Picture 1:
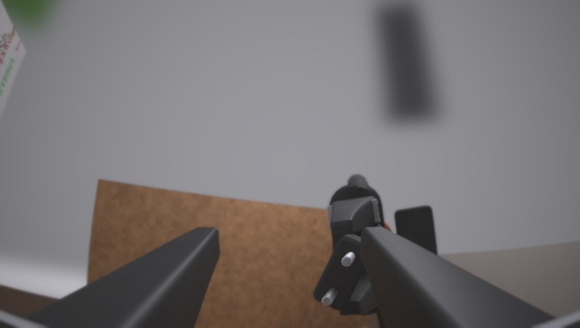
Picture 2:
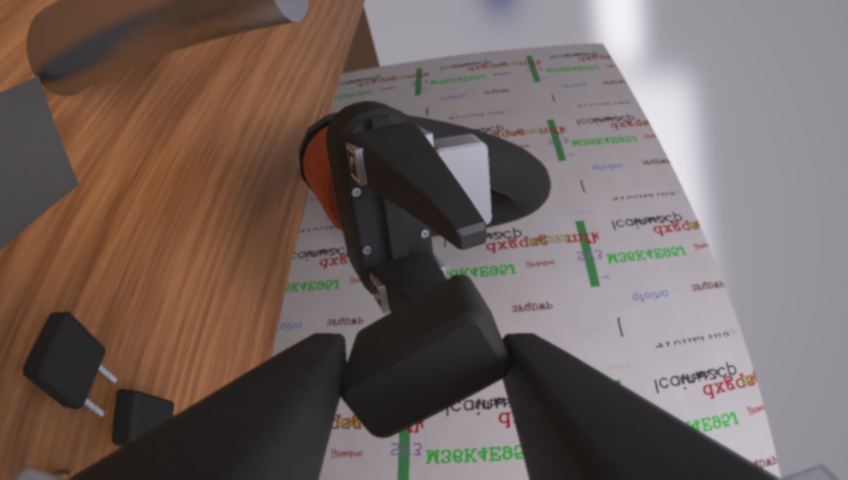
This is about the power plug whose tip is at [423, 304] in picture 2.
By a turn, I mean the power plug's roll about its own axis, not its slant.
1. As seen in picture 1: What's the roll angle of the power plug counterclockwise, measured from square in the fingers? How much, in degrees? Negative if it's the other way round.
-31.8
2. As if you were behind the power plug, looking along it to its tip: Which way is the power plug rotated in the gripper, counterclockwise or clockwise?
Counterclockwise
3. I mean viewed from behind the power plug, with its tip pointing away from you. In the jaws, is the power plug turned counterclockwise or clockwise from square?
Counterclockwise
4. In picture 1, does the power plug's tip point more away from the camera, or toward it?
Toward
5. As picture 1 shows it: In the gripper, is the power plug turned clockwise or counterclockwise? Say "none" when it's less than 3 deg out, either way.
Clockwise
